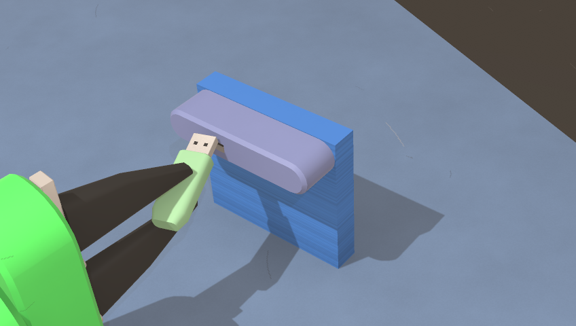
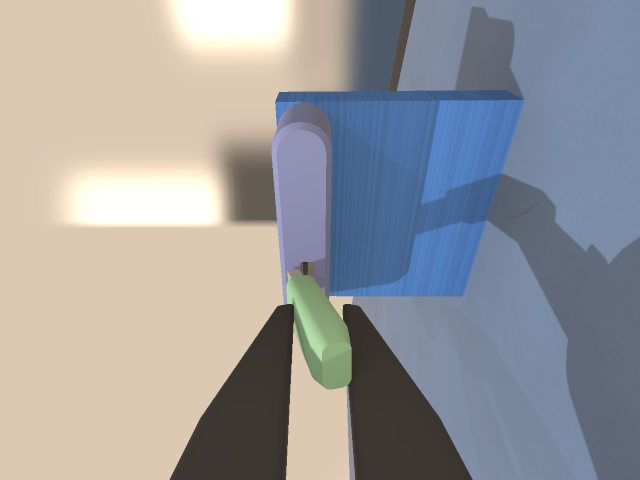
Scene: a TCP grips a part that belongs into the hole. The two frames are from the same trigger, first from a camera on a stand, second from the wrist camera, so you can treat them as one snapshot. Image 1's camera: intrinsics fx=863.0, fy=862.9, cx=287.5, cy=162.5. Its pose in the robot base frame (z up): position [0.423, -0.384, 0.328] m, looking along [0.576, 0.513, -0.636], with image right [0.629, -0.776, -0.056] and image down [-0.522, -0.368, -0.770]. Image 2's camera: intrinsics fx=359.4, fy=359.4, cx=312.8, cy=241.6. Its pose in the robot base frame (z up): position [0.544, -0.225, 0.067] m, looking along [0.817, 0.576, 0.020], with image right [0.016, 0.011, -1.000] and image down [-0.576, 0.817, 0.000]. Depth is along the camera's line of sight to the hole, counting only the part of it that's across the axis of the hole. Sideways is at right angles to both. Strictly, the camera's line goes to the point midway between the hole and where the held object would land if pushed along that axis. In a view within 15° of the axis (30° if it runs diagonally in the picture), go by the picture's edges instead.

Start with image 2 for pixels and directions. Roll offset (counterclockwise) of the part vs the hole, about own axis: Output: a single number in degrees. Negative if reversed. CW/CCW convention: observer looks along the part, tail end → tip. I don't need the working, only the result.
-1

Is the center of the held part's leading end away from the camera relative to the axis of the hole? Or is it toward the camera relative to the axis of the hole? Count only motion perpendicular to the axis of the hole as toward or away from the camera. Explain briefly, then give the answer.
Image 2: tip at (294,284), hole at (307,275)
Image 1: tip at (206,137), hole at (214,144)
Let g be the gap along the axis, d the offset away from image 2's camera, and s the offset to the right in image 2
s ≈ -4.7 mm
In image 2 it looks 3.7 mm out along the axis: 0.65 g + 0.76 d + 0.02 s = 3.7
In image 1 it looks -5.2 mm across the axis (down is positive): -0.78 d + 0.63 s = -5.2
Solving: g = 2.5 mm, d = 2.9 mm
Answer: Away

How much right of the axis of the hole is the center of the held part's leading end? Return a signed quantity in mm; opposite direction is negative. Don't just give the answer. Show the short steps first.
Tip at (294,284), hole at (307,275)
Gap along the axis ≈ 2.4 mm
Pushed straight in, it lands at (294,280)
Its miss has a component of 12.6 px left
Scale that way ≈ 2.7 px/mm
Offset = 12.6 / 2.7 = 4.7 mm
Answer: -4.7

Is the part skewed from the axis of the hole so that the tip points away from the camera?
Yes
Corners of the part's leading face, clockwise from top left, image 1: (193,132), (216,136), (218,142), (196,138)
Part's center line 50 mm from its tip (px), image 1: (165,224)
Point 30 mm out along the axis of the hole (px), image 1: (170,177)
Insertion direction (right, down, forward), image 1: [0.63, -0.52, 0.58]
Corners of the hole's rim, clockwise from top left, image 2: (300,262), (314,262), (314,288), (301,288)
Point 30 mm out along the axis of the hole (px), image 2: (304,340)
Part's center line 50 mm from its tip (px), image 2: (336,365)
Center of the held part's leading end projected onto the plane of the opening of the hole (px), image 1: (209,134)
